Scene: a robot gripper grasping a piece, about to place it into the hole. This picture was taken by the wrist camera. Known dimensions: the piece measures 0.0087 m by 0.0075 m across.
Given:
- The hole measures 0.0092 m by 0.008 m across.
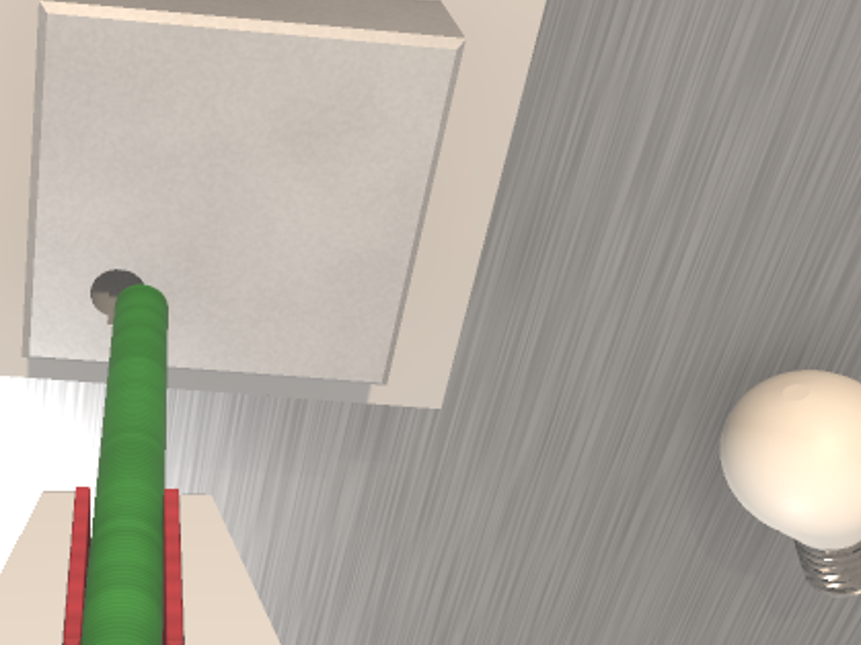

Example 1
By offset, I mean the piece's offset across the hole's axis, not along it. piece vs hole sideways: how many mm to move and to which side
3 mm, left

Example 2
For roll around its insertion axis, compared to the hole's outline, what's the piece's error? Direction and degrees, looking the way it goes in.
Counterclockwise 4°

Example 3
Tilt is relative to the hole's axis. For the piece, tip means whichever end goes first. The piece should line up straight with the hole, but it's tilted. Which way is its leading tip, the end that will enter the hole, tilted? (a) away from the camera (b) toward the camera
a

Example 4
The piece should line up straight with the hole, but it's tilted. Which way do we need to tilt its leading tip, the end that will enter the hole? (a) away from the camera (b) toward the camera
b
